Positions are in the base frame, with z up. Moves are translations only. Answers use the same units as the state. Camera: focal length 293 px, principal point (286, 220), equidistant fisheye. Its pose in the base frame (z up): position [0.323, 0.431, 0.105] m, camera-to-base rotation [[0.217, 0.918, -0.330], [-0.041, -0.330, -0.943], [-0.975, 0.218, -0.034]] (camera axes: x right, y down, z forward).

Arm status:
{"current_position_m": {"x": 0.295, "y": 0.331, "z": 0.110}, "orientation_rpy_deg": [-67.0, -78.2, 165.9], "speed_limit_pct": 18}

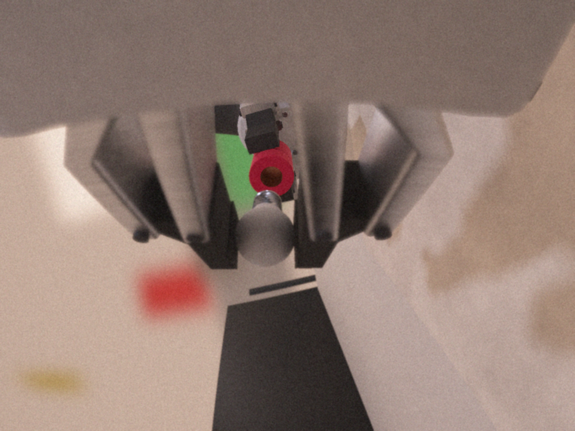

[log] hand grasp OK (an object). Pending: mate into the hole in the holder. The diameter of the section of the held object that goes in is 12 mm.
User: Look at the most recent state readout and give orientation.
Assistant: [-67.0, -78.2, 165.9]
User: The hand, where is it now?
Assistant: {"x": 0.295, "y": 0.331, "z": 0.110}
